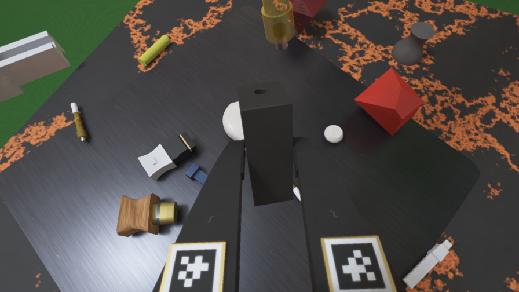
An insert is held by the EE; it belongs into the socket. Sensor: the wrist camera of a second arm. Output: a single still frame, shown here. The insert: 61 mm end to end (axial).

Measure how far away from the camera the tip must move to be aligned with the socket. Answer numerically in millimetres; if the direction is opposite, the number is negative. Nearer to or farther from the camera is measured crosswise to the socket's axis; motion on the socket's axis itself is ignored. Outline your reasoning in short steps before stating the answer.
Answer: Tip at (281, 46), socket at (260, 91)
Gap along the axis ≈ 17.1 mm
Pushed straight in, it lands at (283, 91)
Its miss has a component of 1.9 px closer to the camera
Scale that way ≈ 1.08 px/mm
Offset = 1.9 / 1.08 = 1.8 mm
So: 1.8

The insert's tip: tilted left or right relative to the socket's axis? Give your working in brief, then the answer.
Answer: Tip at (281, 46)
10 mm back along its center line: (278, 20)
If it were straight, that would be at (280, 15)
The difference has a component of 3.2 px left
At about 3.1 px/mm, that's 3.2 / 3.1 = 1.0 mm
Its back end leans asin(1.0 / 10) = 6° that way, so its tip points right
So: Right

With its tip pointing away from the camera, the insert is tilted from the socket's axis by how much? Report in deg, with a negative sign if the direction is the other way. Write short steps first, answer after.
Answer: If it were straight, the insert would be seen about 74° from end-on
It's seen about 52° from end-on
Its back end leans 74 - 52 = 22° closer to the camera, so its tip points farther from the camera
So: 22

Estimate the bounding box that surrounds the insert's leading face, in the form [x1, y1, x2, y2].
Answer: [276, 42, 287, 50]

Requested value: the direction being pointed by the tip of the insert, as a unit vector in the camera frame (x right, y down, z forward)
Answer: [0.18, 0.49, 0.85]
